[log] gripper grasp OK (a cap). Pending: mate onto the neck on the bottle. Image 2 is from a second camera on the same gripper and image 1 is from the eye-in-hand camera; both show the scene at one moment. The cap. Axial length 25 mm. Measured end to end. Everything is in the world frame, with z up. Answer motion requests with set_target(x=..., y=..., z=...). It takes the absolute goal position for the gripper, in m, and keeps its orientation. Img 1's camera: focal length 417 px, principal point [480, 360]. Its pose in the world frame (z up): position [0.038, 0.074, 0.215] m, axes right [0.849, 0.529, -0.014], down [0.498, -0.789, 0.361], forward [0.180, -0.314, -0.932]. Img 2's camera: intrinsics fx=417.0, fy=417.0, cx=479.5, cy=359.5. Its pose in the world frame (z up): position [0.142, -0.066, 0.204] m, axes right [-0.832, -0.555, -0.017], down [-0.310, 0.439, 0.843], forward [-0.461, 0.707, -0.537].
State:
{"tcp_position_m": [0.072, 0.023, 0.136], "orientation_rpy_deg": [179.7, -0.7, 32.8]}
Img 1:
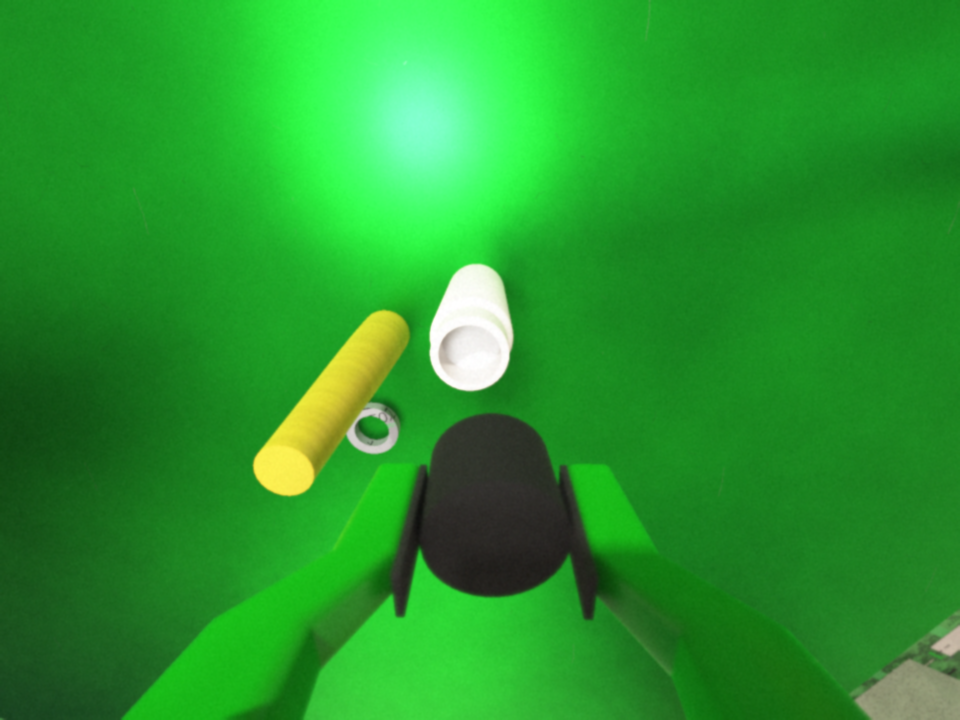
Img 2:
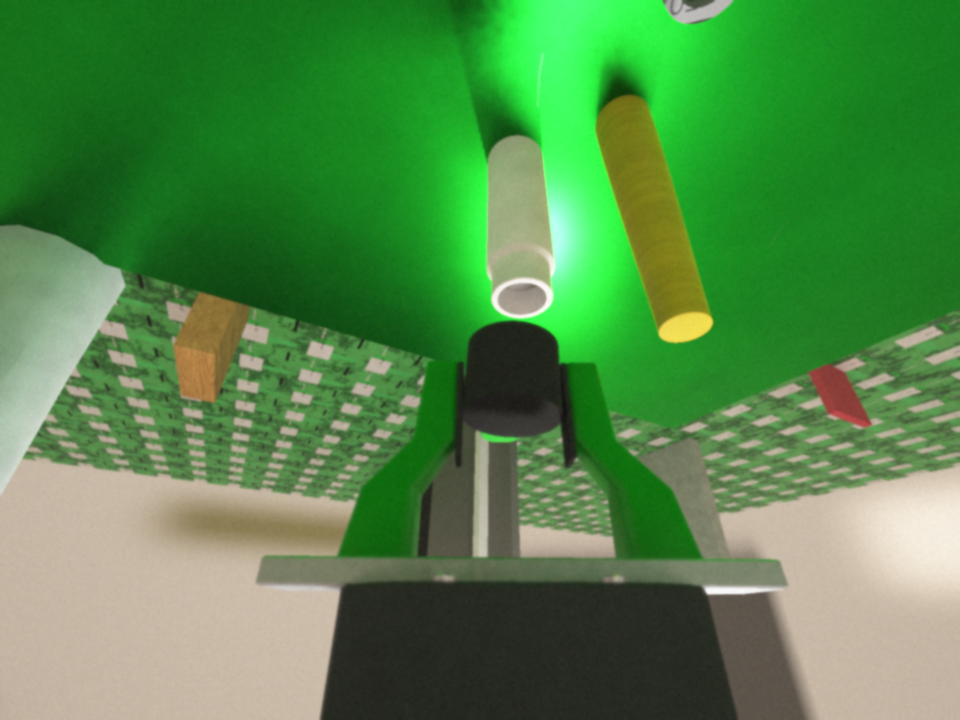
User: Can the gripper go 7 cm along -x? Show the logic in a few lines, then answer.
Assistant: Now at [0.072, 0.023, 0.136]
Move by [-0.070, 0.000, 0.000]
x: 0.072 - 0.070 = 0.002
y: 0.023 + 0.000 = 0.023
z: 0.136 + 0.000 = 0.136
Answer: set_target(x=0.002, y=0.023, z=0.136)
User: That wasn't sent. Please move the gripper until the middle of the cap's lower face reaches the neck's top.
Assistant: set_target(x=0.058, y=0.033, z=0.101)
